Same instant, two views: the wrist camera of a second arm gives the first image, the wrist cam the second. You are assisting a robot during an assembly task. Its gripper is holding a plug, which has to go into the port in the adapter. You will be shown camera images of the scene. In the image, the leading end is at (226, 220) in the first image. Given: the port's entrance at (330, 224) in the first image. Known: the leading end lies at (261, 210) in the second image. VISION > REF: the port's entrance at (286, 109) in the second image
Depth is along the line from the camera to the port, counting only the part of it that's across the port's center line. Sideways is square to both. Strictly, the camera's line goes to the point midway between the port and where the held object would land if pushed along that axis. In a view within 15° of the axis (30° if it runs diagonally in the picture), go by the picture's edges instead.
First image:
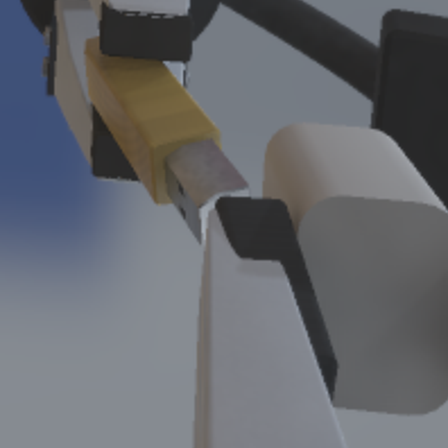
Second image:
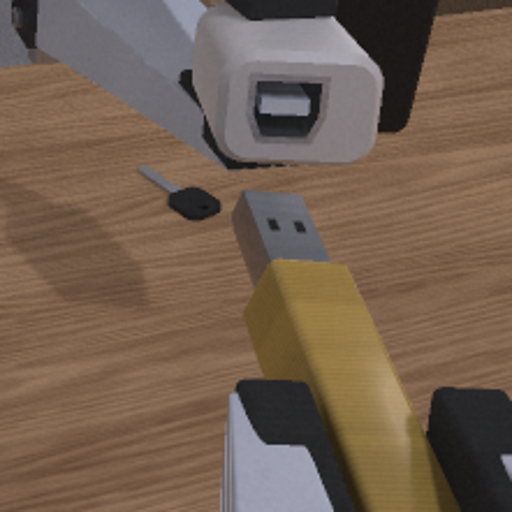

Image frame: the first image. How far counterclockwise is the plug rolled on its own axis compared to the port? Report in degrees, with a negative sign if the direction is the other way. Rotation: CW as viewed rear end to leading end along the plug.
-10.0
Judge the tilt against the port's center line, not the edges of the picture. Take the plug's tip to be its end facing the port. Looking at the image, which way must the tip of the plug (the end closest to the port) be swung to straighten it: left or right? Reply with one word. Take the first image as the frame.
left
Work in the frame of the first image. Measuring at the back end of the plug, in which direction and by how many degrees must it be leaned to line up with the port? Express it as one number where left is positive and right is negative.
-13.8°
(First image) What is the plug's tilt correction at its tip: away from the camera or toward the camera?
The tip needs 14.8° toward the camera.
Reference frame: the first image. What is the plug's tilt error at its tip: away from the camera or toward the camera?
The tip is off by 14.8° away from the camera.
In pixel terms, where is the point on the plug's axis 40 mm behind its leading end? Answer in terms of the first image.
(122, 76)
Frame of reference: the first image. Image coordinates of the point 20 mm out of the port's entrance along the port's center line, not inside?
(296, 156)
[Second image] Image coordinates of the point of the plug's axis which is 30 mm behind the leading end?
(351, 434)
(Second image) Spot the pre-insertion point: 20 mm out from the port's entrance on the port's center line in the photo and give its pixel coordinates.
(330, 183)
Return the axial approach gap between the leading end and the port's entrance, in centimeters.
0.61 cm
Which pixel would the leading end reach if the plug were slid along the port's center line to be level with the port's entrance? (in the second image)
(251, 186)
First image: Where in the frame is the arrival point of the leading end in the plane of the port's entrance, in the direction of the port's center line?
(232, 244)
